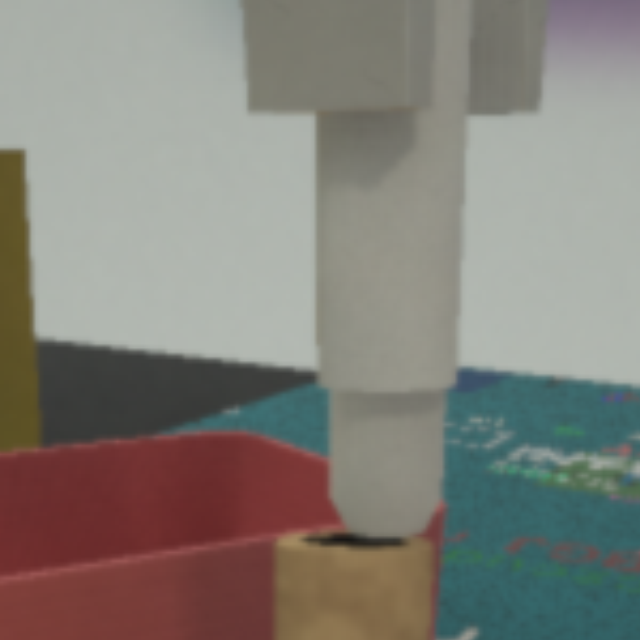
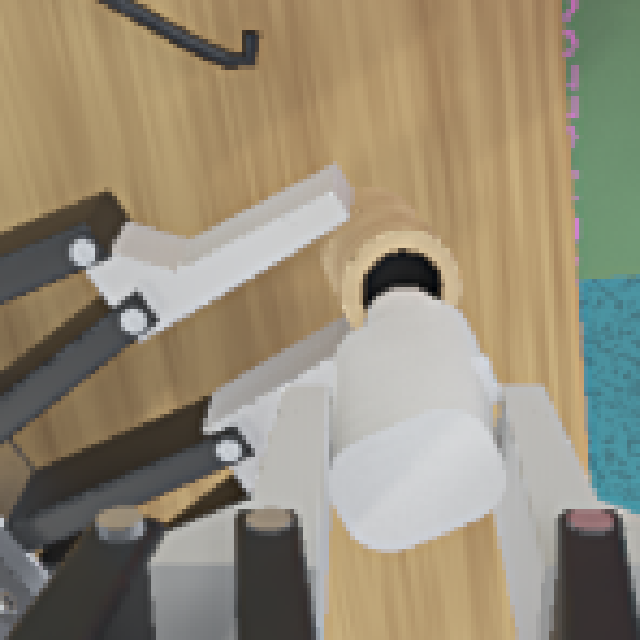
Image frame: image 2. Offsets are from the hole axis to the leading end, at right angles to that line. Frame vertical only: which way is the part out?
Toward the bottom
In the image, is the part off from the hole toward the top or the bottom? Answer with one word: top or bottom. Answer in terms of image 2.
bottom
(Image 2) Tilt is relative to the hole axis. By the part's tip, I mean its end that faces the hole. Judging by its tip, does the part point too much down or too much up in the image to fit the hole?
up
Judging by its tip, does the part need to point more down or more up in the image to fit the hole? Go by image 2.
down
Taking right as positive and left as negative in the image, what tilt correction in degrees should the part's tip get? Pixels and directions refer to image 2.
-9°
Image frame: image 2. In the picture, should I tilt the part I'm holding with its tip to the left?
Yes
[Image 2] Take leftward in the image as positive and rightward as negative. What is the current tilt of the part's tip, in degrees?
-9°
